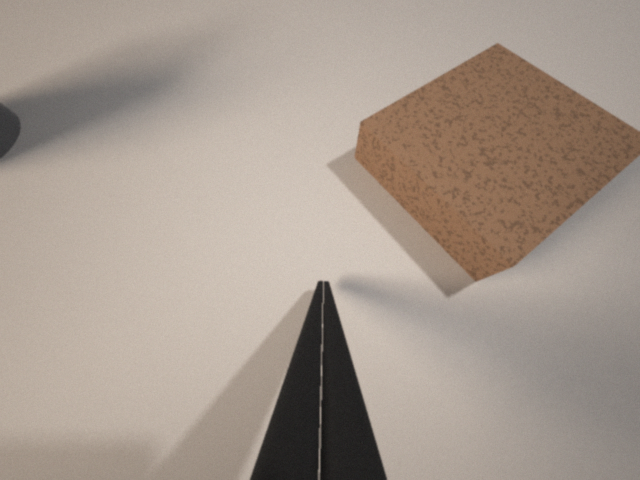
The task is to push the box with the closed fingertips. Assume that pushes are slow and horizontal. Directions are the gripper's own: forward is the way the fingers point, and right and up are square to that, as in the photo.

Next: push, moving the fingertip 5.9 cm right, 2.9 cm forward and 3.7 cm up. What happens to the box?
It slides along with almost no turn.

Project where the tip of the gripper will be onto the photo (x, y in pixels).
(442, 194)
